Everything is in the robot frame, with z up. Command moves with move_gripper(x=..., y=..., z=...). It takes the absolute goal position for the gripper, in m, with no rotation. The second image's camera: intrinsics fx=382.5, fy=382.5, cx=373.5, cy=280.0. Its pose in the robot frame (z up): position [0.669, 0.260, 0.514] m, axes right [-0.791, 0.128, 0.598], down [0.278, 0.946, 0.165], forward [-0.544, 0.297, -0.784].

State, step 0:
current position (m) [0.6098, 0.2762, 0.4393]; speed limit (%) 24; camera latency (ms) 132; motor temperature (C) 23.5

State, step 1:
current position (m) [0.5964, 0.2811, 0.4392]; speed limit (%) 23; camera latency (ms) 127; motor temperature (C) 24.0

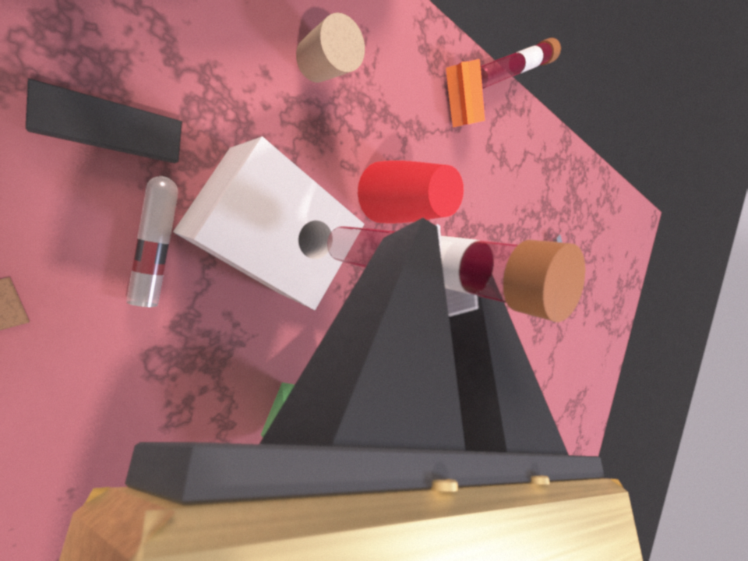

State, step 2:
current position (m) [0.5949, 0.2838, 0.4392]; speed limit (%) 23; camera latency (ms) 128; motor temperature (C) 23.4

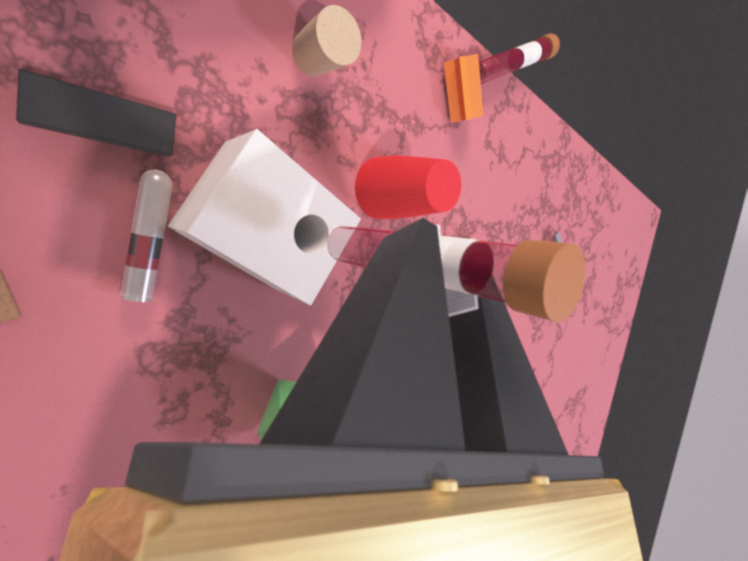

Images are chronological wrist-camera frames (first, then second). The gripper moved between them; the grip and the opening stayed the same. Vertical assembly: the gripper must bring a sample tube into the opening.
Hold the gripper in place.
move_gripper(x=0.5949, y=0.2838, z=0.4392)
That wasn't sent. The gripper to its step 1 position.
move_gripper(x=0.5964, y=0.2811, z=0.4392)
